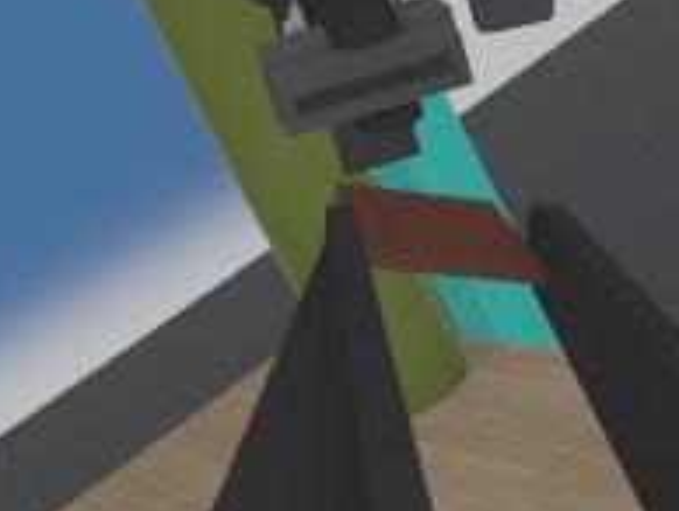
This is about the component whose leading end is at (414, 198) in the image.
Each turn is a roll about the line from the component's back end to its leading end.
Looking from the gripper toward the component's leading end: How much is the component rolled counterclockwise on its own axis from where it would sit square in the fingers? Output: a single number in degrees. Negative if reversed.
-8
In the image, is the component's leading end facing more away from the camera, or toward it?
away
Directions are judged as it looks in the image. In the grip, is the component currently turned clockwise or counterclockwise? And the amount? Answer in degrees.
clockwise, 8°
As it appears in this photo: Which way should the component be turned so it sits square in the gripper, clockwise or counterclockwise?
counterclockwise
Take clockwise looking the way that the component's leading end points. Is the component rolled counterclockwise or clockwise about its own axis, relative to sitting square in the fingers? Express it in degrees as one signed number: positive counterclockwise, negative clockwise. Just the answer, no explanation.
-8
